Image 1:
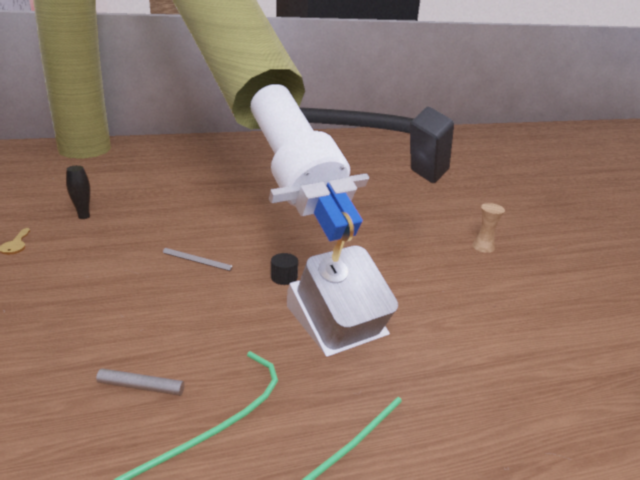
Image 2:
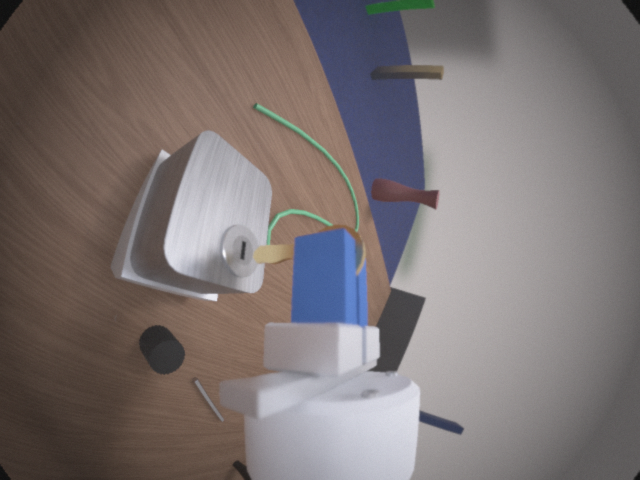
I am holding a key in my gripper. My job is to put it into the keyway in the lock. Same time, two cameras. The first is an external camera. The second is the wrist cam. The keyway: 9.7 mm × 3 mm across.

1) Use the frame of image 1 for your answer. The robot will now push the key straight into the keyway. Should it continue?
Not yet. Swing the key's rear end 5° right and 4° closer to the camera, pivoting on its tip. Shift the key 3 mm right and 2 mm closer to the camera. Then guide it straight in.
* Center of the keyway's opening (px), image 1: (333, 269)
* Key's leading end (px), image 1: (334, 260)
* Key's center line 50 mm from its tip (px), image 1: (346, 218)
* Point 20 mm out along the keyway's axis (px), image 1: (339, 255)
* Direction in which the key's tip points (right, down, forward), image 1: [-0.19, 0.70, 0.69]
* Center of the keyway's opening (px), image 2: (243, 250)
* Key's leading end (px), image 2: (254, 255)
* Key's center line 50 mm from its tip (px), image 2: (357, 254)
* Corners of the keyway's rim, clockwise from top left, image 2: (242, 240), (246, 242), (244, 260), (240, 258)
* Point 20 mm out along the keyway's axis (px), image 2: (275, 244)
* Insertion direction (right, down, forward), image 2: [-0.90, 0.14, 0.41]
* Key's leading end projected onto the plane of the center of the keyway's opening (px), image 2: (242, 257)
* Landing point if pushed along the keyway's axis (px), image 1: (331, 266)
